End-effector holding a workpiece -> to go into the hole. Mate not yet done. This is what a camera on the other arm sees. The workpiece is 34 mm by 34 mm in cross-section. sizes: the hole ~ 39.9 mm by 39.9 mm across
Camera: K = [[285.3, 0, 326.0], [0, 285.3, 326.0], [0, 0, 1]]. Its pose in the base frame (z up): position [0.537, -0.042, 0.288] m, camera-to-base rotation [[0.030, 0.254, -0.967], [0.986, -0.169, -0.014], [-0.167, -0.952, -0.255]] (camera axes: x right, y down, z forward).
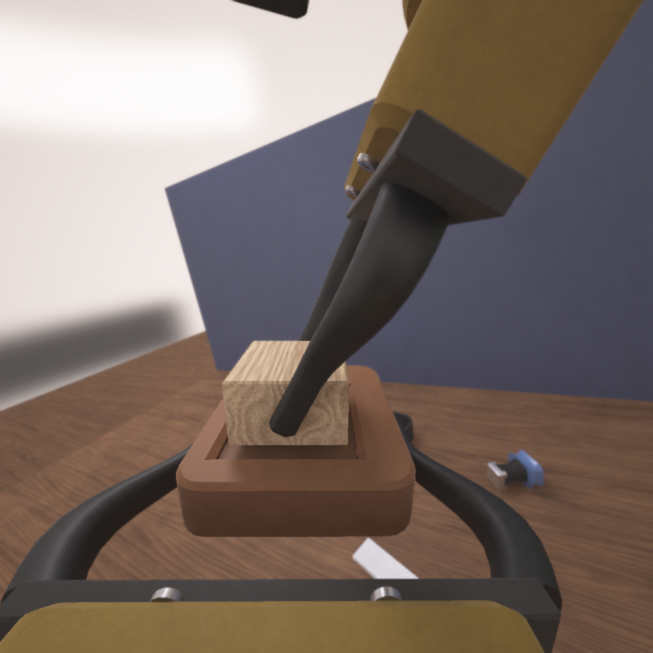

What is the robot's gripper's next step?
It's lined up and straight, so push it straight in.

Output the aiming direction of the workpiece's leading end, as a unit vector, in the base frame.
[-0.02, -0.17, -0.99]

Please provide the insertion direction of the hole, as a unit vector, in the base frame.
[-0.02, -0.17, -0.99]

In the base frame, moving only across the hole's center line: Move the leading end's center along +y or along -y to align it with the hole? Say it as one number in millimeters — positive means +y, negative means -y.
0.0
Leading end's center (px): (294, 413)
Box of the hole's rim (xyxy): [214, 385, 358, 454]
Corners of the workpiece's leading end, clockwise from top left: (257, 389), (339, 389), (345, 445), (231, 445)
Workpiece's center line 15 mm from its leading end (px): (293, 373)
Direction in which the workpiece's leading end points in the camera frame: [0.00, 0.96, 0.28]
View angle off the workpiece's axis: 57°
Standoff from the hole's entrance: 0.2 mm
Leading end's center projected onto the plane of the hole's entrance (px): (294, 413)
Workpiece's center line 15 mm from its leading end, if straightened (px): (293, 373)
